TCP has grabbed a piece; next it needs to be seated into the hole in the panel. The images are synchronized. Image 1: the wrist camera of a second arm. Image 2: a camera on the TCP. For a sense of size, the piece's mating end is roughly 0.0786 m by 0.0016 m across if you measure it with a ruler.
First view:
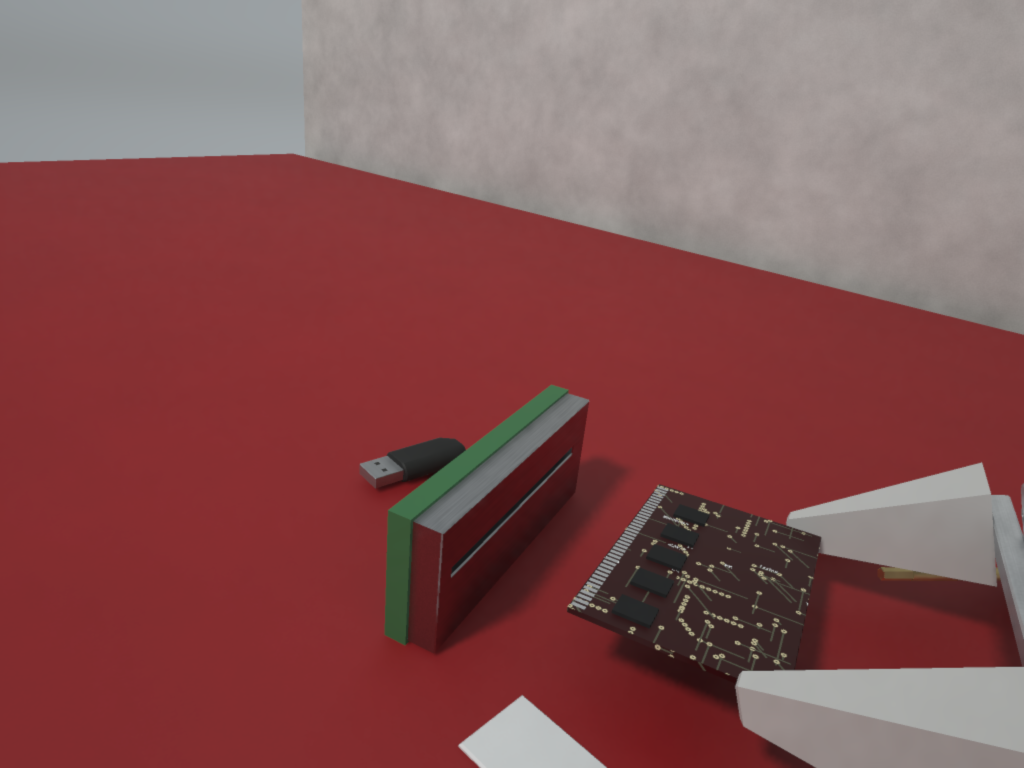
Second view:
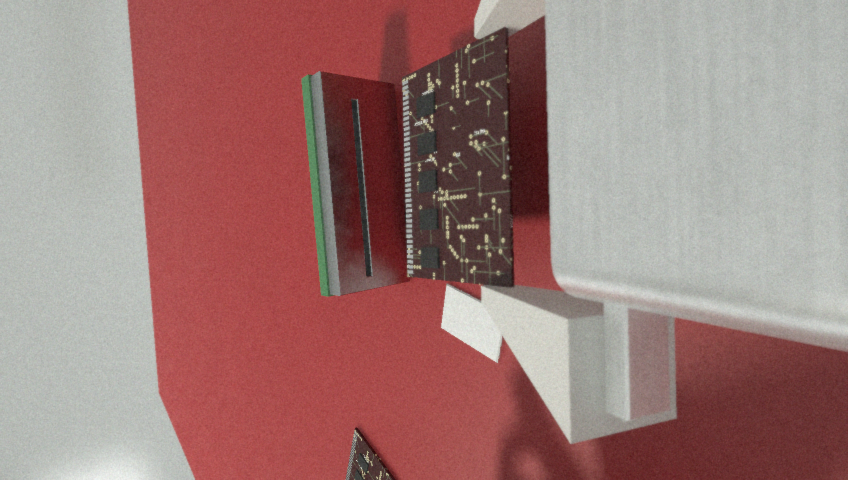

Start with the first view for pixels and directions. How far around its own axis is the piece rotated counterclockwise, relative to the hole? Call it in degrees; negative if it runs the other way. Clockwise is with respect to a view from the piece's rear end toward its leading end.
-4
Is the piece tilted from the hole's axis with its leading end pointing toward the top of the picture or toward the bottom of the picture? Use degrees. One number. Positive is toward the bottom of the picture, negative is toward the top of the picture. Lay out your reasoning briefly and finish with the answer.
Leading end at (619, 537)
50 mm back along its center line: (798, 603)
If it were straight, that would be at (797, 605)
The difference has a component of 2.2 px toward the top of the picture
At about 3.84 px/mm, that's 2.2 / 3.84 = 0.6 mm
Its rear end leans asin(0.6 / 50) = 1° that way, so its leading end points toward the bottom of the picture
Answer: 1
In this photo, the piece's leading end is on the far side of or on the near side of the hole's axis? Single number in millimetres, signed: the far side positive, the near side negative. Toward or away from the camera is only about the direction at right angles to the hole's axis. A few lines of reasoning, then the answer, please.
The first view: leading end at (619, 537), hole at (521, 501)
The second view: leading end at (406, 177), hole at (362, 188)
Let g be the gap along the axis, d the offset away from the first view's camera, and s the offset downward in the first view
s ≈ -0.4 mm
In the first view it looks 30.6 mm out along the axis: 0.94 g + 0.33 d = 30.6
In the second view it looks -1.5 mm across the axis (down is positive): -0.73 d + 0.68 s = -1.5
Solving: g = 32.0 mm, d = 1.7 mm
Answer: 1.7
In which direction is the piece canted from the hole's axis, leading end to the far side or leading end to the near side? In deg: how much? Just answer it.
0°
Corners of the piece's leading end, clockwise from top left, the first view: (657, 485), (656, 490), (569, 608), (570, 602)
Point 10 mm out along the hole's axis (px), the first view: (550, 512)
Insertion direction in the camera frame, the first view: [-0.88, -0.27, 0.40]
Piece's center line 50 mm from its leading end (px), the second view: (504, 158)
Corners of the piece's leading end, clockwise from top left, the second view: (401, 81), (405, 82), (410, 271), (407, 272)
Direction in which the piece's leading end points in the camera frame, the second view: [-0.64, 0.01, 0.77]
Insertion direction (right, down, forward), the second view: [-0.65, 0.01, 0.76]
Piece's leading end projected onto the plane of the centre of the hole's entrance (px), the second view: (362, 185)
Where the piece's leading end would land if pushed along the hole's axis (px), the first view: (523, 501)
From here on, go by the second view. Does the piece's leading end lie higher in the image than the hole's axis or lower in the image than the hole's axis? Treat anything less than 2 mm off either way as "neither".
neither
